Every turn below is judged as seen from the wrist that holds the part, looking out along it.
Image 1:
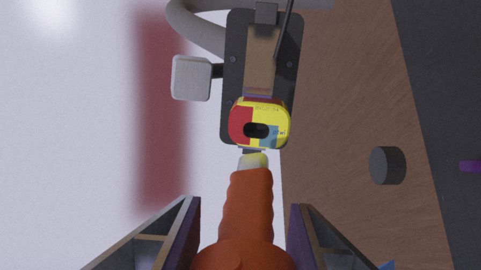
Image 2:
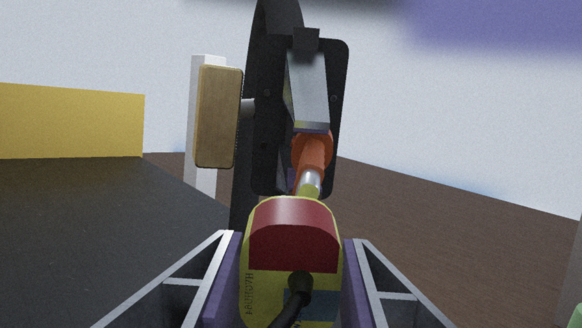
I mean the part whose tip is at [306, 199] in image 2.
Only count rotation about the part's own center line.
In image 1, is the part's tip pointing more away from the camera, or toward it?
Away
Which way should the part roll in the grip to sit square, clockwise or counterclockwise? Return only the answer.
Clockwise
